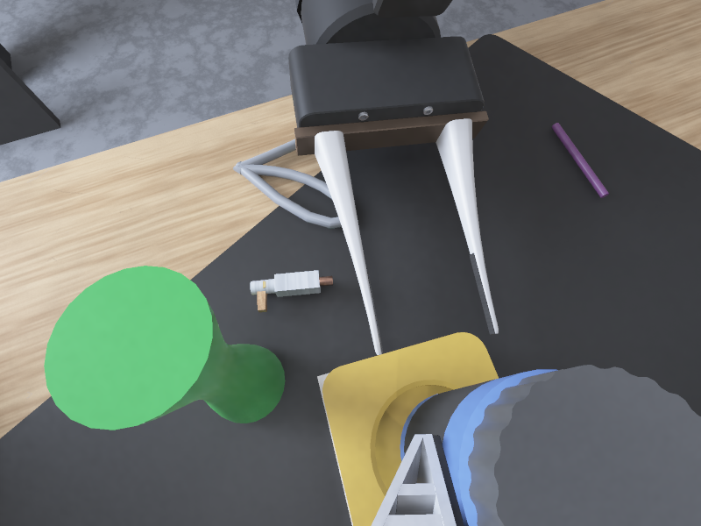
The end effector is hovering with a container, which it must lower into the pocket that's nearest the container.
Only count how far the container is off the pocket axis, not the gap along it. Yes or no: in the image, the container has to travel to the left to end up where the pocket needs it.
Yes
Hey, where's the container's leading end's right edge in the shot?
(501, 450)
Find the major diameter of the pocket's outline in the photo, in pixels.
140
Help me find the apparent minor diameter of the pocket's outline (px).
121
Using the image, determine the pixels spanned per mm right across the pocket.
2.5
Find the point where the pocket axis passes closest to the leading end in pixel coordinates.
(444, 452)
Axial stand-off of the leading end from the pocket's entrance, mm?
Hard to tell when looking along the axis: about 0 to 15 mm. A side view would help.
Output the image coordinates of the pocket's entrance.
(436, 449)
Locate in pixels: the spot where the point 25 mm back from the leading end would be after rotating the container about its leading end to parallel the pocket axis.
(476, 457)
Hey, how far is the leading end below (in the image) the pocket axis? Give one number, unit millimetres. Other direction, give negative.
-1
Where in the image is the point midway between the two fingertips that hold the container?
(524, 454)
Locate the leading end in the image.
(453, 450)
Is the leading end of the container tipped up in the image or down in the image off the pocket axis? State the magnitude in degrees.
0.1° down
